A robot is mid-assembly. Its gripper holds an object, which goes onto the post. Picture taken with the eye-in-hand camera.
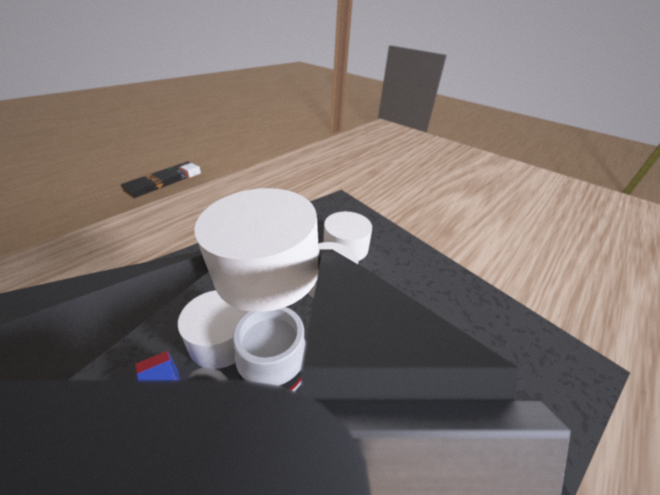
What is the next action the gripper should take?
Swing the object's rear end 4 degrees to the right, pivoting on its lower end. Shift the object 3.0 mm to the left and 12.5 mm away from the viewer. Then slide it straight on.

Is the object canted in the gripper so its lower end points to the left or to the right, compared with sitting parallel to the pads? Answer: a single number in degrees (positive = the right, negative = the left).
1
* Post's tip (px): [268, 331]
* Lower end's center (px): [267, 270]
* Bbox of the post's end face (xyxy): [234, 304, 302, 362]
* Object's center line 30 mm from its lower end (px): [257, 220]
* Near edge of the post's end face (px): [272, 361]
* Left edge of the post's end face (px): [234, 337]
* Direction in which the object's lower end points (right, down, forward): [0.01, 0.76, 0.66]
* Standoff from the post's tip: 67.8 mm
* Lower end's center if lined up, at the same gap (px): [259, 254]
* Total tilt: 4 degrees
